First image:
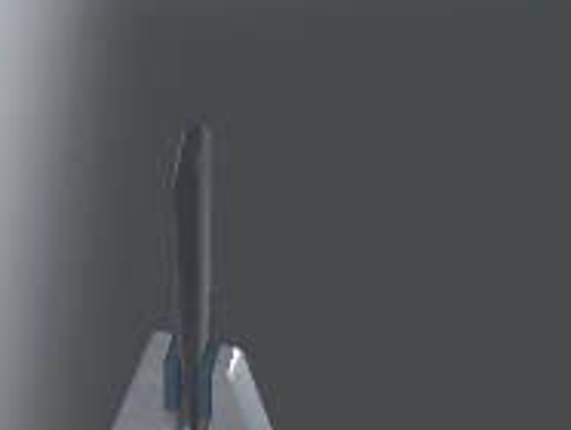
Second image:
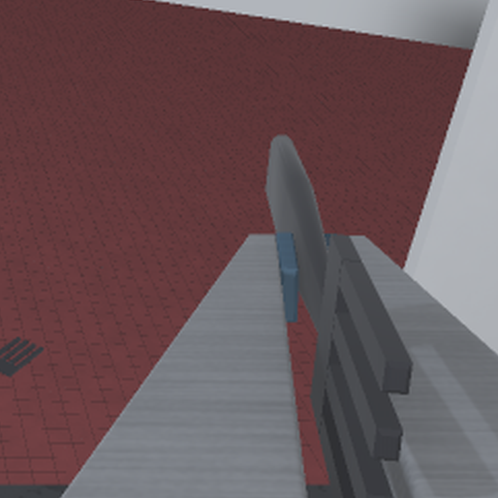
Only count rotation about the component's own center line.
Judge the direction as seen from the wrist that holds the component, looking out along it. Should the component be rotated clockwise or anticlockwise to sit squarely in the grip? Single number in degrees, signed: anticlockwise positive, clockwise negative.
5
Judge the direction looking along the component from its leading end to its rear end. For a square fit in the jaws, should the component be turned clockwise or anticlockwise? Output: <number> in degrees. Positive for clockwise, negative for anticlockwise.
5
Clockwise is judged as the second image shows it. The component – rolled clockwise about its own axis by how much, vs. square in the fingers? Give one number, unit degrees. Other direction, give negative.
5
